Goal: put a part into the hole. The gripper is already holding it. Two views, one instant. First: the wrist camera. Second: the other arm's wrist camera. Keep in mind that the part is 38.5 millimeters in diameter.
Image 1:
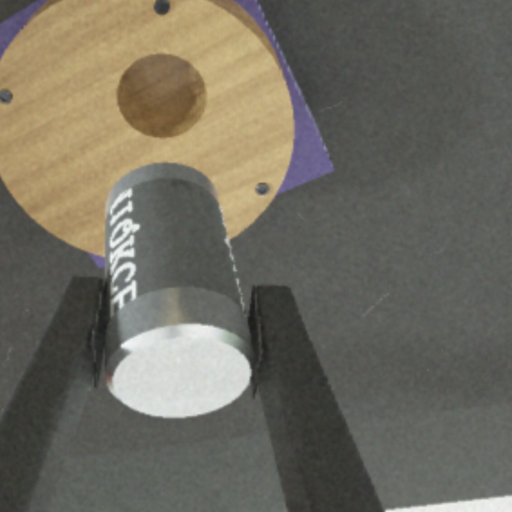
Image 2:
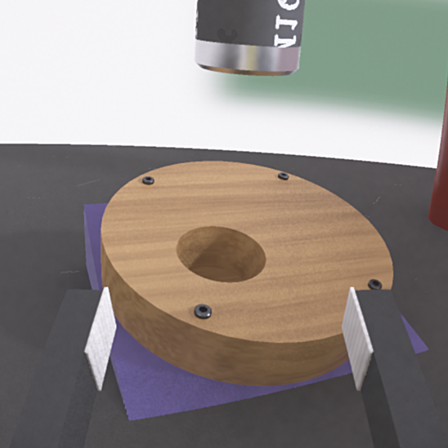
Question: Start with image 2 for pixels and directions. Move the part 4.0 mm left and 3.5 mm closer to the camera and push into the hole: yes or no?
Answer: No. That move goes the wrong way. Swing the part's tail end 6.4° right and 6.3° closer to the camera, pivoting on its leading end. Shift the part 4.0 mm right and 3.5 mm closer to the camera. Then guide it straight in.
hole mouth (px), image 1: [161, 97]
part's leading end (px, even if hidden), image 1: [162, 205]
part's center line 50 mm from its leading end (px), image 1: [175, 320]
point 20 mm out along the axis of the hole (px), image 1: [159, 116]
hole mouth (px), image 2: [221, 252]
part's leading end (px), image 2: [246, 68]
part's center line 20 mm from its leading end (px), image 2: [249, 15]
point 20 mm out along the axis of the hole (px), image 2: [228, 215]
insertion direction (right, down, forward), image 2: [-0.16, 0.81, 0.57]
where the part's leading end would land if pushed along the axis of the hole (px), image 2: [213, 246]
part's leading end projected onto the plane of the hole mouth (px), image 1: [171, 104]
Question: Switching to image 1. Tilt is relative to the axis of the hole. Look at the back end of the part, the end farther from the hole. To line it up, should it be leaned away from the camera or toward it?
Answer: Toward it
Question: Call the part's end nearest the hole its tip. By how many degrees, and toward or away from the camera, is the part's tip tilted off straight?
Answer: 5.1 degrees, toward the camera.
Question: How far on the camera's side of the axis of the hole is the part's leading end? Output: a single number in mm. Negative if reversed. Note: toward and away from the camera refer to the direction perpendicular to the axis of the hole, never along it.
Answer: -2.8
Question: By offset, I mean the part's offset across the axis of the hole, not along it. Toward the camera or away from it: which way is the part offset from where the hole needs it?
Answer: Away
